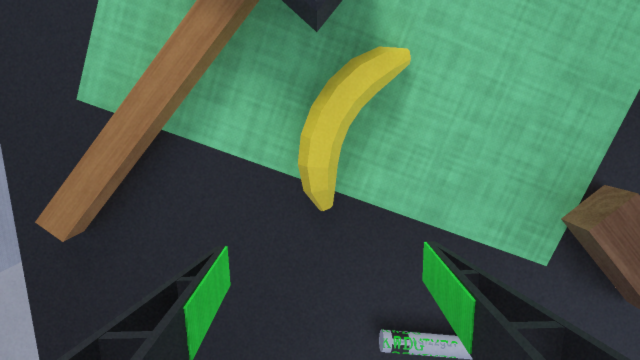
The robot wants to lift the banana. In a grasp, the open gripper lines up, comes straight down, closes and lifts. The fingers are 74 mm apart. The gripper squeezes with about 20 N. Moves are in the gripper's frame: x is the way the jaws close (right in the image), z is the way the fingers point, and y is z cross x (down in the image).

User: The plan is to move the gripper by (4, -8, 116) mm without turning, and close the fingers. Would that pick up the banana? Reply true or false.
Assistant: true

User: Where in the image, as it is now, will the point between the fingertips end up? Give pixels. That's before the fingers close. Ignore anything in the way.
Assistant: (326, 181)

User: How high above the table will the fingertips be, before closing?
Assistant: 9 mm
